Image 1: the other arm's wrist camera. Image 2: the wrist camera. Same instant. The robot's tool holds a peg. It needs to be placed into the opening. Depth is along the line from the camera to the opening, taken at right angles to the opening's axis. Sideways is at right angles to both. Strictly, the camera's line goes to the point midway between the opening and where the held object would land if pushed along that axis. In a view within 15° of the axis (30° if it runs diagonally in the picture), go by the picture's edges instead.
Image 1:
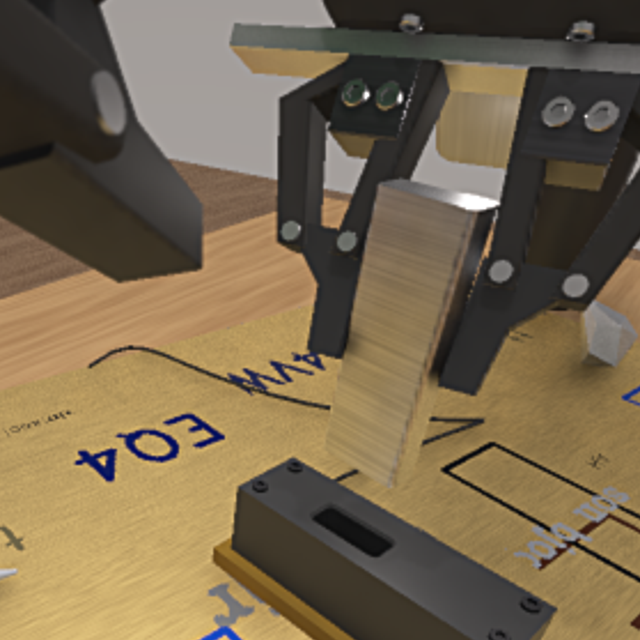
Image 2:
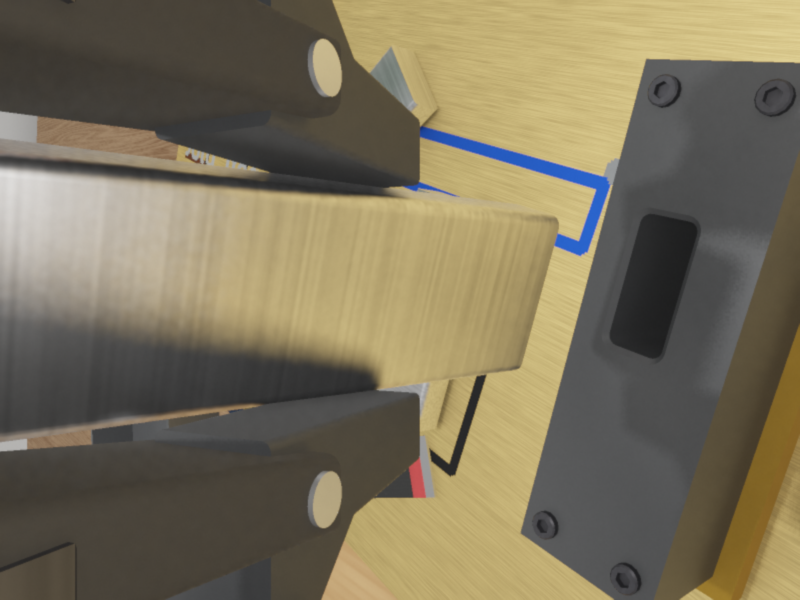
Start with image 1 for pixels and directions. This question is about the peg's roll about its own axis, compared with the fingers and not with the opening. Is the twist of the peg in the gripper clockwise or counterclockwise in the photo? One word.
clockwise
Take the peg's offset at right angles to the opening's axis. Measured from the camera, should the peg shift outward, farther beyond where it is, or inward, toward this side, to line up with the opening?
Outward
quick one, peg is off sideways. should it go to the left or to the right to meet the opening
to the right
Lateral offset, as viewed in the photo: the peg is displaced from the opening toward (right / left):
Left
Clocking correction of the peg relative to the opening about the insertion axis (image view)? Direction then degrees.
CCW 2 deg
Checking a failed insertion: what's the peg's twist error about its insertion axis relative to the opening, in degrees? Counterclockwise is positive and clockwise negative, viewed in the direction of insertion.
-2°
